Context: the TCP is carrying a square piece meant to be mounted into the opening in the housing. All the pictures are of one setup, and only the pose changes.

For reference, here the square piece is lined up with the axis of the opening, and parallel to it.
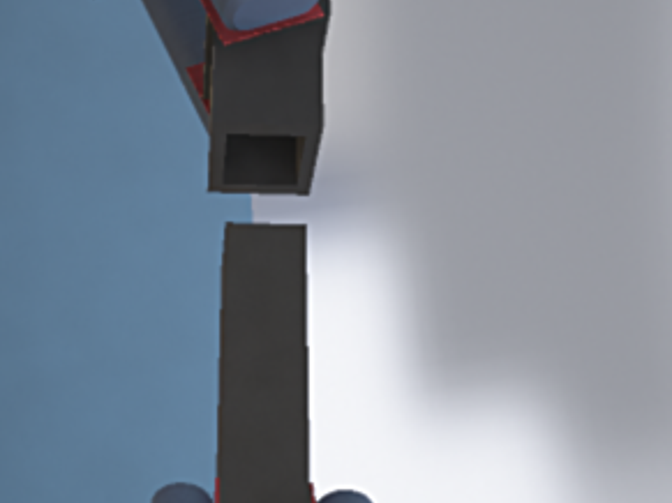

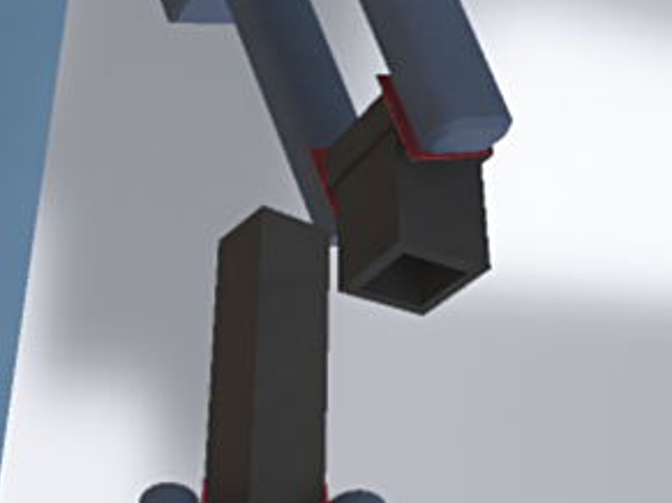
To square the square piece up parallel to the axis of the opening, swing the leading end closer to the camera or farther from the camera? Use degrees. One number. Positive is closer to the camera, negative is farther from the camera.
-3
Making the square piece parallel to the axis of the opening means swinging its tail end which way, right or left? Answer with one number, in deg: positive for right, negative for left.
2
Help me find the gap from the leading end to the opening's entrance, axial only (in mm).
0.6

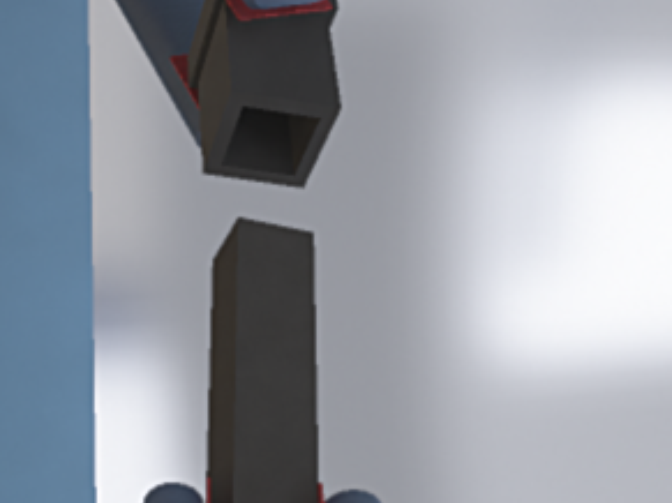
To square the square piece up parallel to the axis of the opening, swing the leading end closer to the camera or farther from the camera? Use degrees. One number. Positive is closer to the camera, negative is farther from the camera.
-6
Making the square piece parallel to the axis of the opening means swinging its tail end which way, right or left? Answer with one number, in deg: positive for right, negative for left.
4
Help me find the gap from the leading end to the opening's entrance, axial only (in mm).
17.3
